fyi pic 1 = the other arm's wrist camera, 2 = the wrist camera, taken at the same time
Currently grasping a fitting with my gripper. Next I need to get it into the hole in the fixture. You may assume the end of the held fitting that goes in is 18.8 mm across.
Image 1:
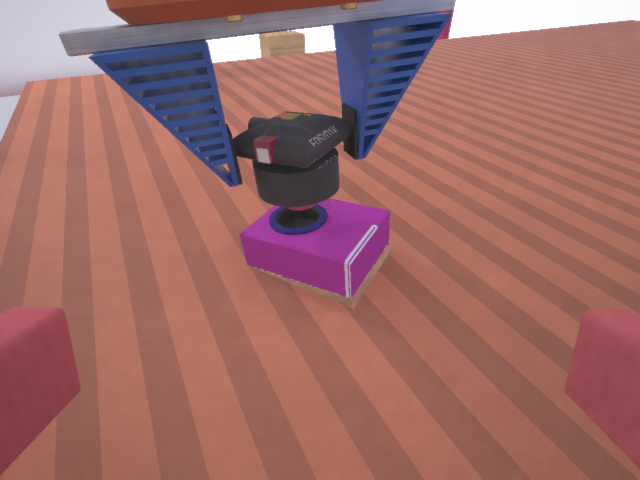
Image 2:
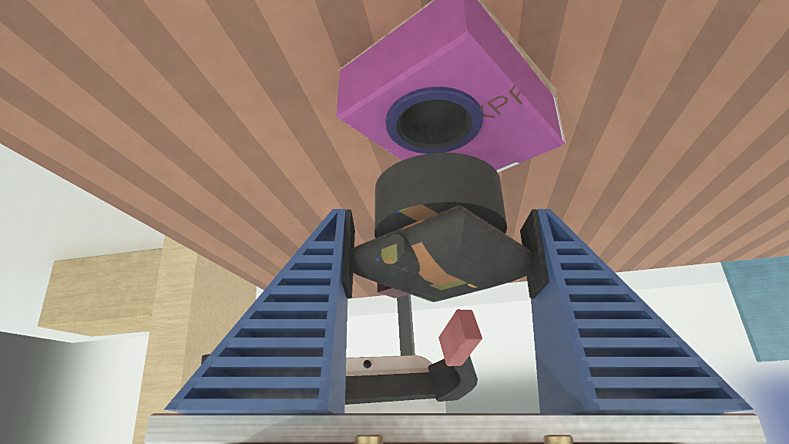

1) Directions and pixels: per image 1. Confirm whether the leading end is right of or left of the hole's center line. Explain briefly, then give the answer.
Leading end at [300, 202], hole at [297, 215]
Gap along the axis ≈ 10.3 mm
Pushed straight in, it lands at [302, 221]
Its miss has a component of 4.1 px right
Scale that way ≈ 2.12 px/mm
Offset = 4.1 / 2.12 = 1.9 mm
So: right

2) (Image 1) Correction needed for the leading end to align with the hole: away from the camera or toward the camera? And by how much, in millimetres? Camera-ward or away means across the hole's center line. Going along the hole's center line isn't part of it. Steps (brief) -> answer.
Image 1: leading end at [300, 202], hole at [297, 215]
Image 2: leading end at [435, 167], hole at [434, 126]
Let g be the gap along the axis, d the offset away from image 1's camera, and s the offset to the right in image 1
s ≈ 1.9 mm
In image 1 it looks 5.8 mm out along the axis: 0.86 g + 0.51 d = 5.8
In image 2 it looks 12.0 mm out along the axis: 0.78 g - 0.6 d + 0.21 s = 12.0
Solving: g = 10.3 mm, d = -6.0 mm
So: 6.0 mm away
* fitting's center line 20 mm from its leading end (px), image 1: [295, 159]
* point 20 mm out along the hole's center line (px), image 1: [292, 177]
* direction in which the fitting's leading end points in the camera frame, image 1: [0.07, 0.82, 0.56]
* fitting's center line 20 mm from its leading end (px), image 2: [439, 228]
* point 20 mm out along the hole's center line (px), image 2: [437, 184]
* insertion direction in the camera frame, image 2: [0.00, -0.89, 0.46]
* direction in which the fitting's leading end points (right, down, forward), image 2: [-0.01, -0.89, 0.46]
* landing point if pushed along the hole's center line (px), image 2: [434, 139]
